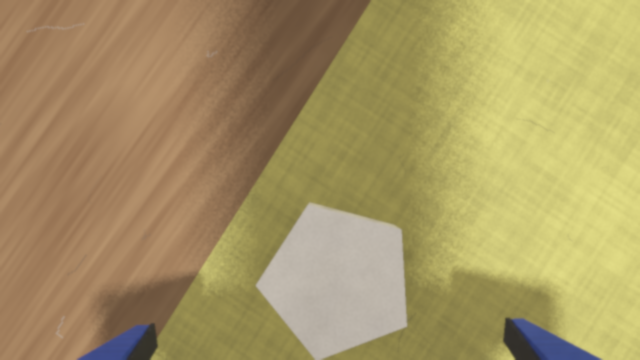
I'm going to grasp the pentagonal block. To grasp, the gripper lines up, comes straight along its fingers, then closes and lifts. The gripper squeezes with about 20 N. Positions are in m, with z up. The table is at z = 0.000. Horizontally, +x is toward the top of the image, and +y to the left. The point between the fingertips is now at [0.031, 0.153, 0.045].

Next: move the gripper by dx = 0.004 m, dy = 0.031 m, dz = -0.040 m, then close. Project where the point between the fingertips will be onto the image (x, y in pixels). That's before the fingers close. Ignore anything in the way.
[239, 277]

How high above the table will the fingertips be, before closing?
0.005 m

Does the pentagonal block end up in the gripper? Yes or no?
No
